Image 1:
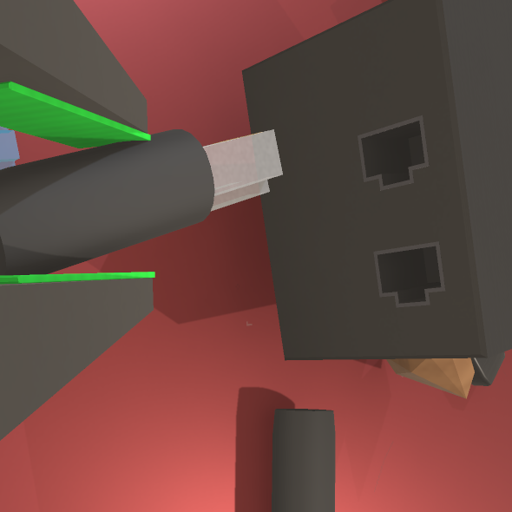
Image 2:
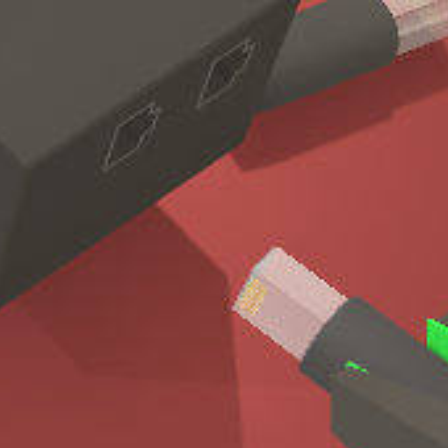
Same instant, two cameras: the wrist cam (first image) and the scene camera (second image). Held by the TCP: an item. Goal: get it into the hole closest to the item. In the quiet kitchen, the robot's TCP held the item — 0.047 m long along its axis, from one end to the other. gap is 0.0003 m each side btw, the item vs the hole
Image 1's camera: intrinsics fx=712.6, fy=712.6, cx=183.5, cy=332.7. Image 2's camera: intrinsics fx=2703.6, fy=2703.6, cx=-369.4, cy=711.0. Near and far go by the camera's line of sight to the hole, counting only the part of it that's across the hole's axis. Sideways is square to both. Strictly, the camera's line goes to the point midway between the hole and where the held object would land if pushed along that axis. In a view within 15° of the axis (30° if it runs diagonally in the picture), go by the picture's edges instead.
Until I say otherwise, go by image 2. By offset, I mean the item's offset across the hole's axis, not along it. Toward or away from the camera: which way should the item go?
Toward the camera
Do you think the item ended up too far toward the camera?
No
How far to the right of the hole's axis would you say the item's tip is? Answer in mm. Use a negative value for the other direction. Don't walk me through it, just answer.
-1.5
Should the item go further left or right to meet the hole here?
right
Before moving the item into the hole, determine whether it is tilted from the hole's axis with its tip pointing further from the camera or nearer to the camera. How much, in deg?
nearer, 6°
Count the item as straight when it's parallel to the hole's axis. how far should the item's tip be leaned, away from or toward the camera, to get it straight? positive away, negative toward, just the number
+6°
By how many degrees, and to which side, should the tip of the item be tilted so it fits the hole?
8° to the right
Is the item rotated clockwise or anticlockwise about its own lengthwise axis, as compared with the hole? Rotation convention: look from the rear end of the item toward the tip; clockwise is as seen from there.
clockwise
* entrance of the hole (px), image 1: x=392, y=150
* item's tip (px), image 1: x=251, y=157
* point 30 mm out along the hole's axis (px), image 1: x=274, y=152
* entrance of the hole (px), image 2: x=128, y=136
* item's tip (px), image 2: x=253, y=277
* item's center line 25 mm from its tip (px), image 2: x=374, y=368
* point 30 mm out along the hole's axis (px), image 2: x=249, y=259
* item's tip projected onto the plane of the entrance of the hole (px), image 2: x=125, y=146
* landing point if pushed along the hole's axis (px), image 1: x=378, y=154
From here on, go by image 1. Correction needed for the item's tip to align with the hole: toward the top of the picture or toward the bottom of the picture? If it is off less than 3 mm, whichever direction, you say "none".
none
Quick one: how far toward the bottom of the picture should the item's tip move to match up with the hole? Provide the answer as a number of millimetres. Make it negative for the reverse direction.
-0.7
